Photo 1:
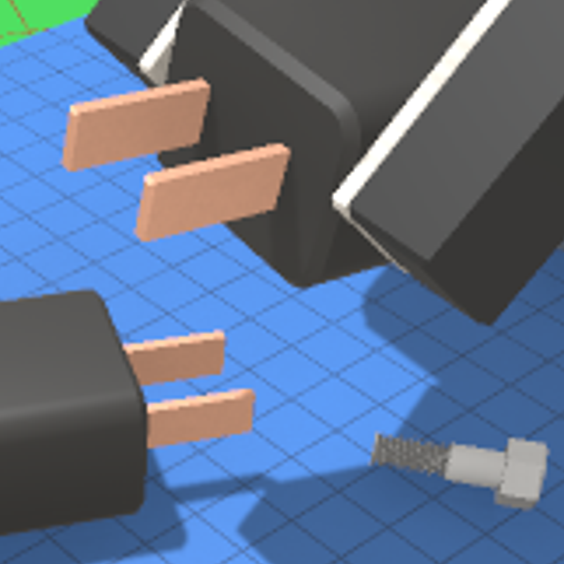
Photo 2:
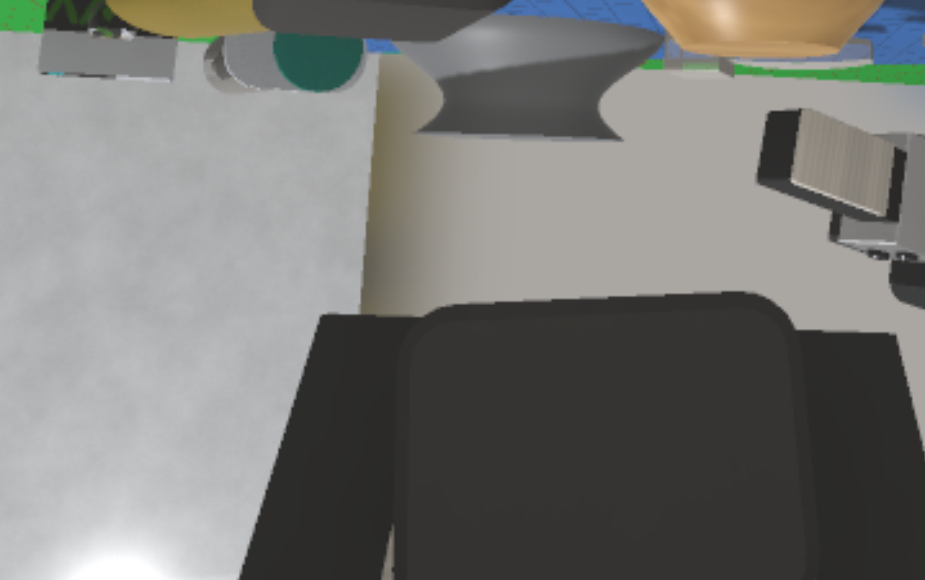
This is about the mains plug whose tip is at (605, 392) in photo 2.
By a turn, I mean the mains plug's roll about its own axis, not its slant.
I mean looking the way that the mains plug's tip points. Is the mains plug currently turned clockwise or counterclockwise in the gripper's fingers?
Counterclockwise
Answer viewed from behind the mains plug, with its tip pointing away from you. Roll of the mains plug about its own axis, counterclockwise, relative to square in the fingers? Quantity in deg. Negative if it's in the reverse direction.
4
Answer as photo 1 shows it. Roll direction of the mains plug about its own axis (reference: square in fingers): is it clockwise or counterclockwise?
Clockwise
